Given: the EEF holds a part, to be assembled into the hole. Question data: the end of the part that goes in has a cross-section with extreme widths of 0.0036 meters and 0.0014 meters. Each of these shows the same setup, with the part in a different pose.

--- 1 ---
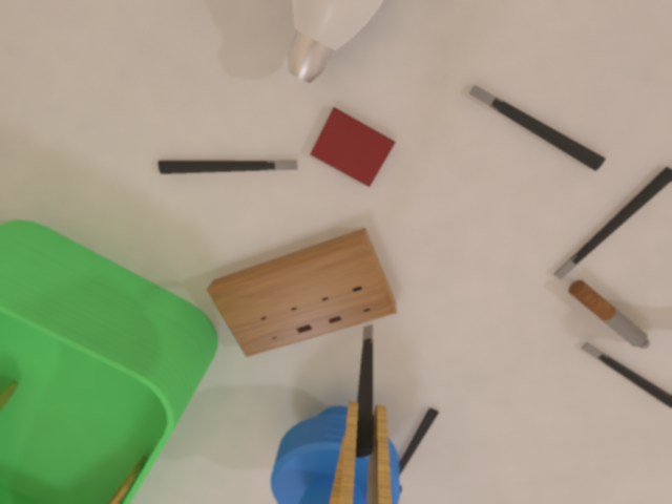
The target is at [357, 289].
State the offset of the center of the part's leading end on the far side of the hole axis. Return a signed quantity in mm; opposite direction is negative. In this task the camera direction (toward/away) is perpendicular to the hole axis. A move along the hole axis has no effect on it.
2.2
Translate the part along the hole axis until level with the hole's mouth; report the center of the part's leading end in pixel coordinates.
[370, 294]

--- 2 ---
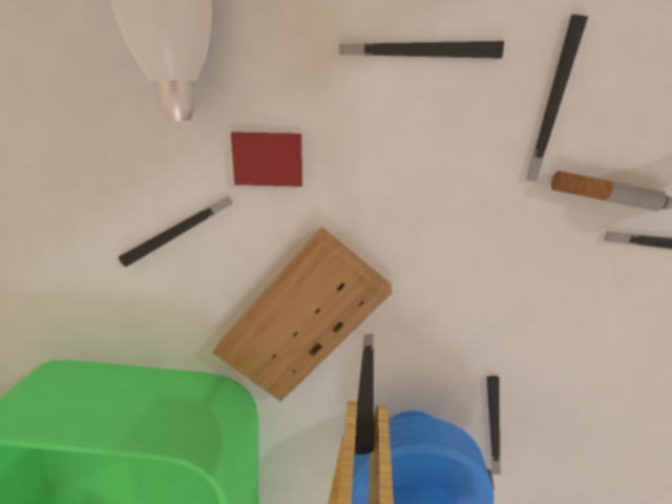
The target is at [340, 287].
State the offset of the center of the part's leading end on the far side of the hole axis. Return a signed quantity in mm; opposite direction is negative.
10.9
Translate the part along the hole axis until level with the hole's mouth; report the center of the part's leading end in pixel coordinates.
[369, 313]

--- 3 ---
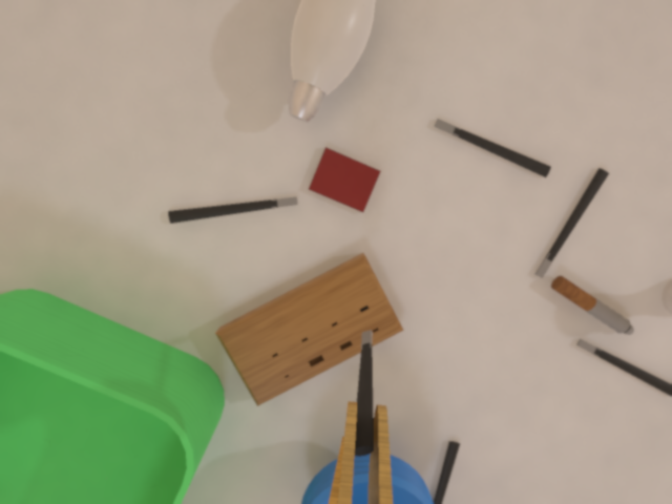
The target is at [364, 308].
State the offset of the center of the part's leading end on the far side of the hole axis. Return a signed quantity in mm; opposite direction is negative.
0.7
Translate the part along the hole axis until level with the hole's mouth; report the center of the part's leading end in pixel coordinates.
[360, 311]

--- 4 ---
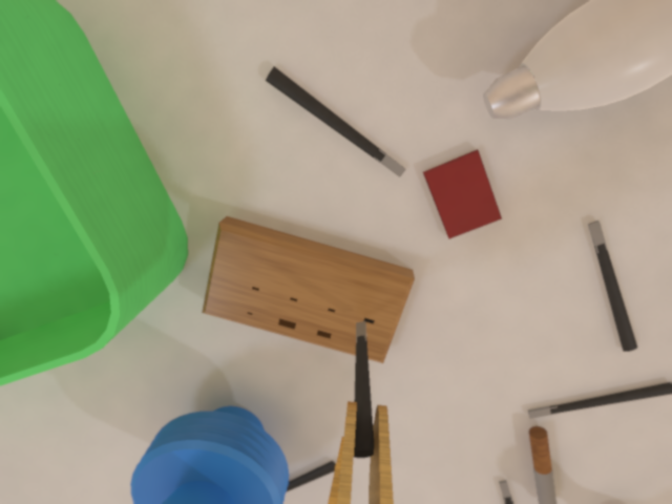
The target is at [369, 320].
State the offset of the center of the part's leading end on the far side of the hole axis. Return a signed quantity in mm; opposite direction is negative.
-1.0
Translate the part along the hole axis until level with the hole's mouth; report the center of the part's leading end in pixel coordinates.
[361, 318]

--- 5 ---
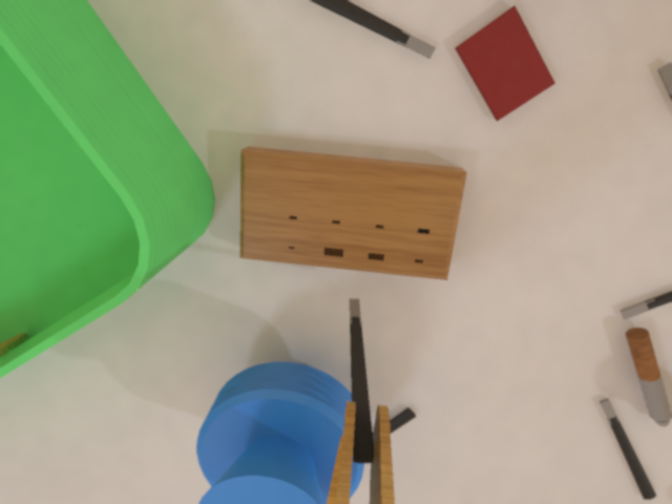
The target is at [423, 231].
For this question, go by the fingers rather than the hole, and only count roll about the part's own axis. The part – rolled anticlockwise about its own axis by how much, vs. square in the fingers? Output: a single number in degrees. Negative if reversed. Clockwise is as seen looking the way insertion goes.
-1
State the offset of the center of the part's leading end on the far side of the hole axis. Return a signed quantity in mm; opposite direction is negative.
23.3
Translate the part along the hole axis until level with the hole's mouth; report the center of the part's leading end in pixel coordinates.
[354, 298]
